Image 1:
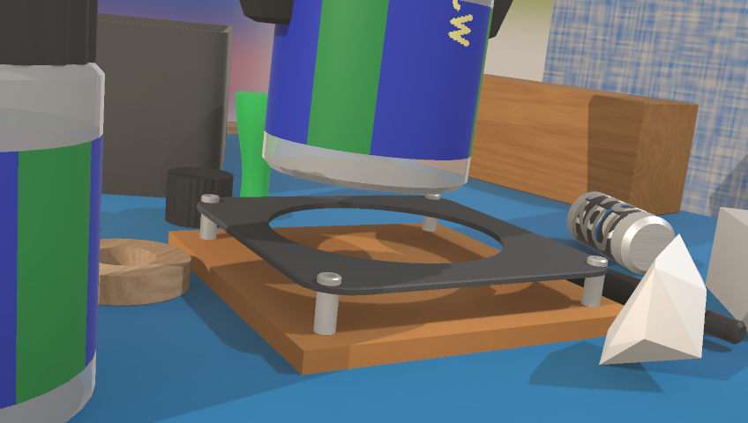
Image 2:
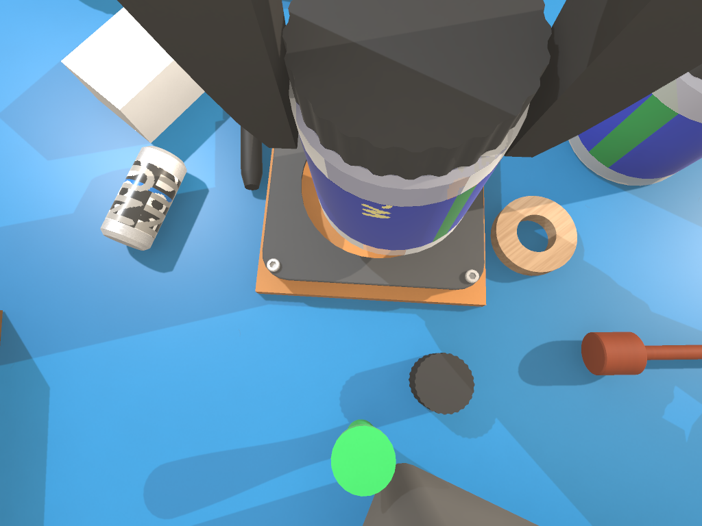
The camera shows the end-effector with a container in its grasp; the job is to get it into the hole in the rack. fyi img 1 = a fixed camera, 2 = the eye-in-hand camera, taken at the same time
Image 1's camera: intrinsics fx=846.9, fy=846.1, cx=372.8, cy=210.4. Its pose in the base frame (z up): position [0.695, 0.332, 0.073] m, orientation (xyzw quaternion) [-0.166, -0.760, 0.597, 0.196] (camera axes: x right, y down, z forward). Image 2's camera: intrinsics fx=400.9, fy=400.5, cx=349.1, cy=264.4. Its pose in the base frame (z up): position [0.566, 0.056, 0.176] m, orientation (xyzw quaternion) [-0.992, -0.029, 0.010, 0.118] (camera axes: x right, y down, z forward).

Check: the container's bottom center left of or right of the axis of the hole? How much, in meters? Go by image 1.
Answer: Left, 0.0079 m
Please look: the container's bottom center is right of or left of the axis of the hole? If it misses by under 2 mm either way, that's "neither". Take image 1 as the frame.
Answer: Left
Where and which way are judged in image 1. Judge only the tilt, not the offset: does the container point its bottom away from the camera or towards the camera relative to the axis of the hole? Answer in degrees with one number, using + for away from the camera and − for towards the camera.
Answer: -1
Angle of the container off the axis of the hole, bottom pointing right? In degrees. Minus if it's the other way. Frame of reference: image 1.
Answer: -1
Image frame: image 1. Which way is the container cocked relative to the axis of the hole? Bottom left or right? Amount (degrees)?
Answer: Left, 1 deg
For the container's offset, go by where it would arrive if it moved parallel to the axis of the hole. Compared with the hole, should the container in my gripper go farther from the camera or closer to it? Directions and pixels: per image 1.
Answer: It should go closer to the camera.
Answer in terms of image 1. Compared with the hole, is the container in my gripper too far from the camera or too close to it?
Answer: It's too far from the camera.
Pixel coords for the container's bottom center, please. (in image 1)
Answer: (364, 173)
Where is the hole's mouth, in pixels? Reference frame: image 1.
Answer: (386, 229)
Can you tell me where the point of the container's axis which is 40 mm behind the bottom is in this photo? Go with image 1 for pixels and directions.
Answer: (381, 32)
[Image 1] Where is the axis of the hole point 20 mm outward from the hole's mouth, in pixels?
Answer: (393, 160)
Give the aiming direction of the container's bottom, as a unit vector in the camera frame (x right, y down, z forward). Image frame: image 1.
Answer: [-0.12, 0.97, 0.19]
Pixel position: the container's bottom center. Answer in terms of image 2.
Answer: (393, 183)
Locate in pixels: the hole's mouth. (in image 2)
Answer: (379, 182)
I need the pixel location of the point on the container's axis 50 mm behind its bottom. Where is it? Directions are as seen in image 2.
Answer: (404, 103)
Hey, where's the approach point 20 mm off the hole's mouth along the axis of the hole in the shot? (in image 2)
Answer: (382, 159)
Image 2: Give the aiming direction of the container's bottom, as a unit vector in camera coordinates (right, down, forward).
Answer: [0.04, 0.23, 0.97]
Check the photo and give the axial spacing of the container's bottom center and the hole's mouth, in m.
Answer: 0.0149 m
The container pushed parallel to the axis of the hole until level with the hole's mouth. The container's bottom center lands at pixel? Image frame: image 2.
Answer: (389, 199)
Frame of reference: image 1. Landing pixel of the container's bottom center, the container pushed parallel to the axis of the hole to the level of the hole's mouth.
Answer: (359, 223)
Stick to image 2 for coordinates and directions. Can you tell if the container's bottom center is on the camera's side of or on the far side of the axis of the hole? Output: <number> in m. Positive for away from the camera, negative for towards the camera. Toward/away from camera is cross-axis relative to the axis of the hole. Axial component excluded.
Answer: -0.0067
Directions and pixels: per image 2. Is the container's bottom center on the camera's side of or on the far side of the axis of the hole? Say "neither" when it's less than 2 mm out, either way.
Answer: Camera's side
